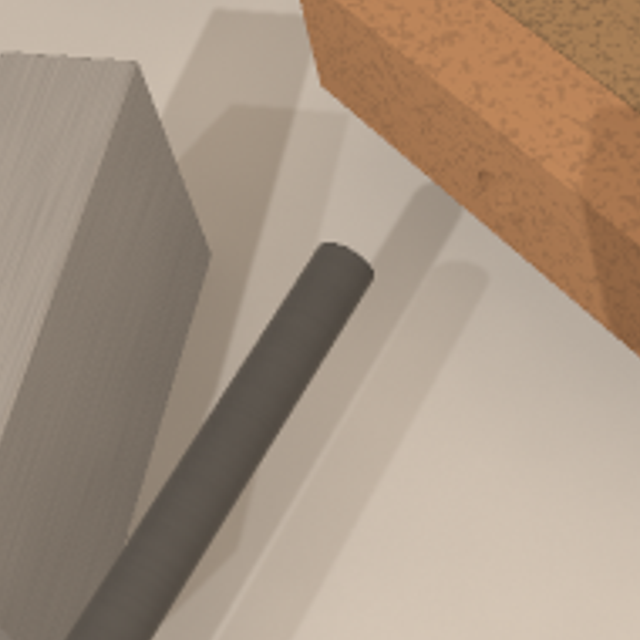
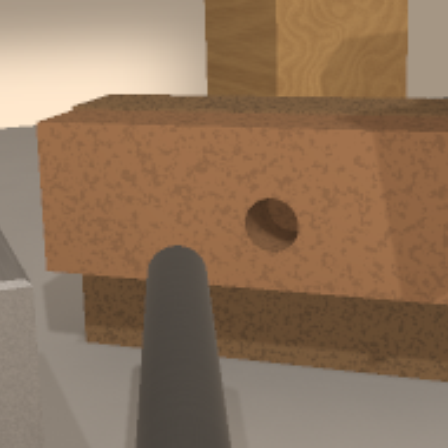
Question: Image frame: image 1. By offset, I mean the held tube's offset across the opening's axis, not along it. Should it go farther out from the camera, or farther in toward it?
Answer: Farther in toward the camera, 7 mm.

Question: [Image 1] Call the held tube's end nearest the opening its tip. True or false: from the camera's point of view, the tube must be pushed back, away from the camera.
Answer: False

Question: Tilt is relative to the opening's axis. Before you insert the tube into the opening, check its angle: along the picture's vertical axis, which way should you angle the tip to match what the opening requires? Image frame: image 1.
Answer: Down

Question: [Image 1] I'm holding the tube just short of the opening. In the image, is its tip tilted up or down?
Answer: Up

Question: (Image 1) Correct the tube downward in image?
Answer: Yes

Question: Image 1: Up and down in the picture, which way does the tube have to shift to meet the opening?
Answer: Down

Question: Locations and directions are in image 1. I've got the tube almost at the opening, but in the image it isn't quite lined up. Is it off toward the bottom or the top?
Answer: top

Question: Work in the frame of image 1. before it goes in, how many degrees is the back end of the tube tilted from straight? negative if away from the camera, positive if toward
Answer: +12°
